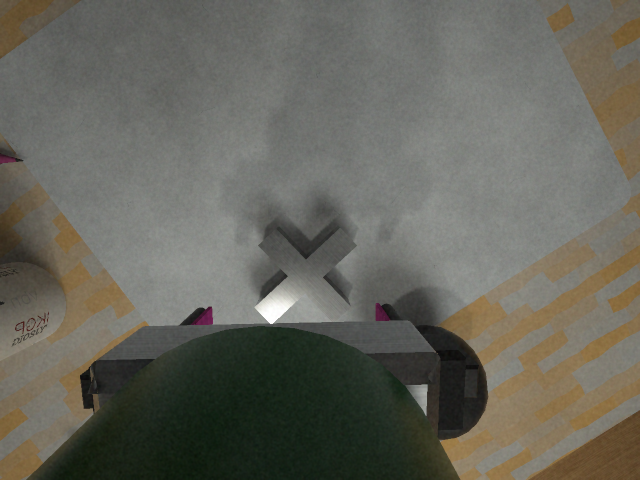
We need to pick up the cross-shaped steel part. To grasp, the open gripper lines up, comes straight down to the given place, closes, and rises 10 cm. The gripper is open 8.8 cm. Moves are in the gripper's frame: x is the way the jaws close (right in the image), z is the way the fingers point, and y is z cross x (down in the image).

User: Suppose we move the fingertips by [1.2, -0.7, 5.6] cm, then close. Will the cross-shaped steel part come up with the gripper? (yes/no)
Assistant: yes

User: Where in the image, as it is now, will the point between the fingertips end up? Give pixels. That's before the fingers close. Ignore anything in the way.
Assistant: [315, 275]

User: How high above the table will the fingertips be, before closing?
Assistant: 1.1 cm
